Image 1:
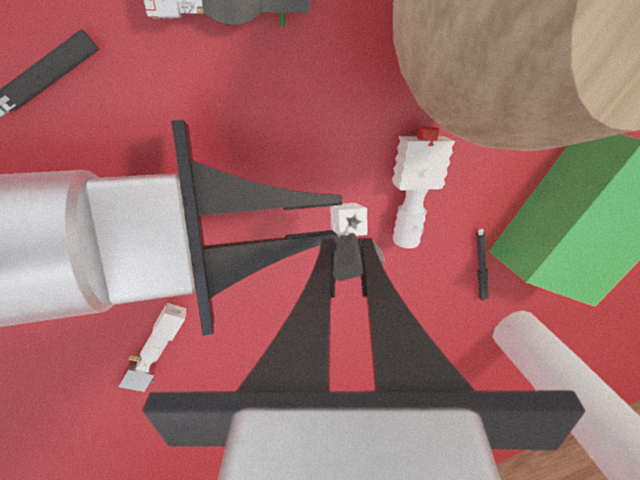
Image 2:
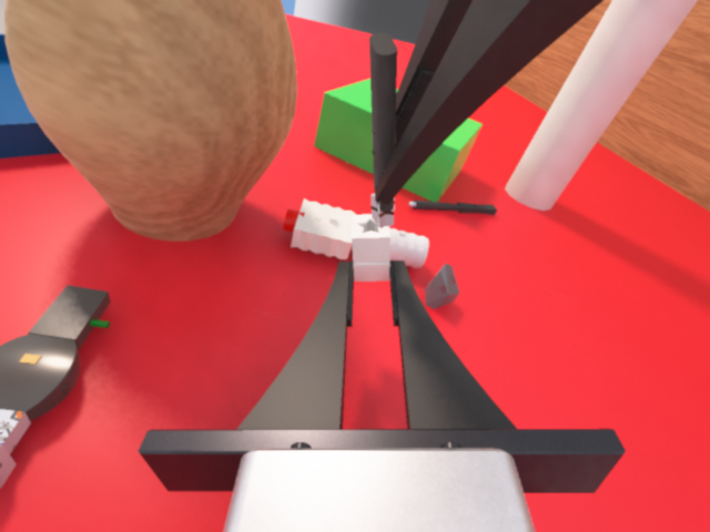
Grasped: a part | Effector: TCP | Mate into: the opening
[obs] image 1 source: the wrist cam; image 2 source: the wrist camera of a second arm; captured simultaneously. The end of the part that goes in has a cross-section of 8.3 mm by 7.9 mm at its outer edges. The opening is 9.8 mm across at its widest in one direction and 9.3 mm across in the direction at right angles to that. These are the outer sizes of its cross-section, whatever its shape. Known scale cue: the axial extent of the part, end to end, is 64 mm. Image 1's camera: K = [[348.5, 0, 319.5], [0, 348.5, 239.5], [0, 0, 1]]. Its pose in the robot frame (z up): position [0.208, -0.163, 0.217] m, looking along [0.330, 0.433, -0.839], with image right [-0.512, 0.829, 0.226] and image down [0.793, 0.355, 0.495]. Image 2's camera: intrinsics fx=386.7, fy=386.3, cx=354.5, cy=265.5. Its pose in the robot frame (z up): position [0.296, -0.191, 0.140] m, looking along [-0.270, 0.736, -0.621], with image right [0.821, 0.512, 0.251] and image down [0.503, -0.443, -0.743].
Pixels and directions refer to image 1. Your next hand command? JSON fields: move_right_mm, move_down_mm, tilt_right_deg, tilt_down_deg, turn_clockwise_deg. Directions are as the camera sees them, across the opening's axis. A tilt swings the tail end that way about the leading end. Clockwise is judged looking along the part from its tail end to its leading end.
{"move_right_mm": 4.8, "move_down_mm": -5.1, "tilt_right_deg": 14, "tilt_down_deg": 0, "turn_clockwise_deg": 13}
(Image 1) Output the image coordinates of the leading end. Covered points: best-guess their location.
(346, 234)
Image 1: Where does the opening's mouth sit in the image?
(353, 222)
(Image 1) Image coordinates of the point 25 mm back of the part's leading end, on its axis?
(346, 245)
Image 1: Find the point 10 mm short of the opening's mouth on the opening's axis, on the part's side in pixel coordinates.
(358, 226)
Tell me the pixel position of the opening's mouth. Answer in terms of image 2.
(370, 225)
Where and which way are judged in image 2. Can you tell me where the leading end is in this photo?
(383, 223)
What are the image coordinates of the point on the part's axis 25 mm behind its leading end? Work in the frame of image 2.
(383, 171)
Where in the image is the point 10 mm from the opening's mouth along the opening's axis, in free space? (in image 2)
(370, 203)
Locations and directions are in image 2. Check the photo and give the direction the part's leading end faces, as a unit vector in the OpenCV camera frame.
[0.07, 0.56, 0.83]
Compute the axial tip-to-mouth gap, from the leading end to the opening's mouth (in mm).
4.8
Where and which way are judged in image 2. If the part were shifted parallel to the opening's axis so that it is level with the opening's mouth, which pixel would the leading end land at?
(383, 233)
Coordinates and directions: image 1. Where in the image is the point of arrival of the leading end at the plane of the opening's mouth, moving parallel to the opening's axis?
(344, 232)
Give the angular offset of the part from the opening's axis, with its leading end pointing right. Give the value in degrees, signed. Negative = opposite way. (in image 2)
1
